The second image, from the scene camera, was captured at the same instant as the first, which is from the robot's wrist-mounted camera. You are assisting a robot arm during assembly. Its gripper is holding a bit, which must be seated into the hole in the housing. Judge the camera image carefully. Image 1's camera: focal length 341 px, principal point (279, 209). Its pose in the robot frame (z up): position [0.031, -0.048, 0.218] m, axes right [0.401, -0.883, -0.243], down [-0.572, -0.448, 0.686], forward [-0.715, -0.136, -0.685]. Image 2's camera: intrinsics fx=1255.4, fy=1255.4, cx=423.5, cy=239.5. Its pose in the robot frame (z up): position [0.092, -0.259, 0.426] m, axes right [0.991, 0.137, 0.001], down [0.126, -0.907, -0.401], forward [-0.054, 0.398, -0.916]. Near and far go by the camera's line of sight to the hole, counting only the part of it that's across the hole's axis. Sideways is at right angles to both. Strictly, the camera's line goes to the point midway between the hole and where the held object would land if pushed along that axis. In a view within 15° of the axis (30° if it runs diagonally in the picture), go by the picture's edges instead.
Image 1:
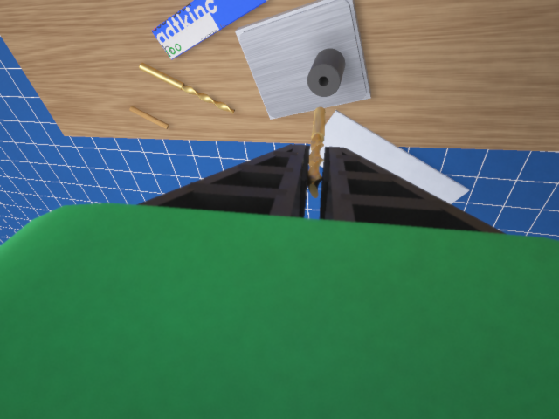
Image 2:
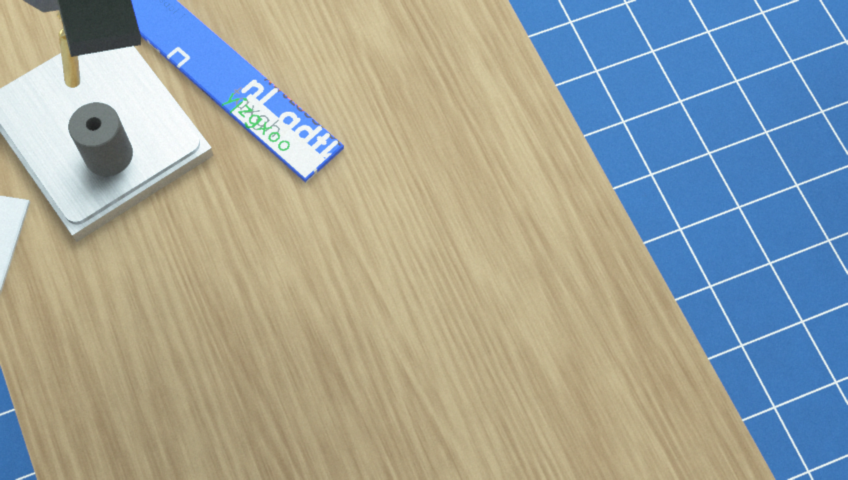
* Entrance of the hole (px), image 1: (323, 81)
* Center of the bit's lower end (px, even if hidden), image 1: (320, 112)
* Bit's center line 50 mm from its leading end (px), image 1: (316, 159)
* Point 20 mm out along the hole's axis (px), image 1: (317, 98)
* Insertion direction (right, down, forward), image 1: [0.24, -0.69, 0.69]
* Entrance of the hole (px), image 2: (93, 123)
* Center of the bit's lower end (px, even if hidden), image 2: (72, 81)
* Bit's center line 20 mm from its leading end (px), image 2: (69, 52)
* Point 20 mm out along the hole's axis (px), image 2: (79, 95)
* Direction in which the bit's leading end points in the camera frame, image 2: [-0.21, 0.34, 0.92]
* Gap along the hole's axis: 34.1 mm
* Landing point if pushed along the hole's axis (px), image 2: (97, 131)
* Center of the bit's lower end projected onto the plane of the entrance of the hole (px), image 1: (330, 80)
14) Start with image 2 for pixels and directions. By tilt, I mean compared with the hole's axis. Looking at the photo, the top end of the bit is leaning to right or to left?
right
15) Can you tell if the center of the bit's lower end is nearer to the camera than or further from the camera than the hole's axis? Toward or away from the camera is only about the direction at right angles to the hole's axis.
Nearer
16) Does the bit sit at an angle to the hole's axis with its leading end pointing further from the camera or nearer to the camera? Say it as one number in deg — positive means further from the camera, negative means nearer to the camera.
+9
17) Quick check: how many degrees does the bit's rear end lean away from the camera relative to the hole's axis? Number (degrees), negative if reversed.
-9
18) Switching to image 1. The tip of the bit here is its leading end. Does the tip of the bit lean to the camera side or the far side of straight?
It leans to the far side, by 12°.
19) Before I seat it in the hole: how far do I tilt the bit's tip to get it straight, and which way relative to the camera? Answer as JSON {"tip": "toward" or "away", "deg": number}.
{"tip": "toward", "deg": 12}
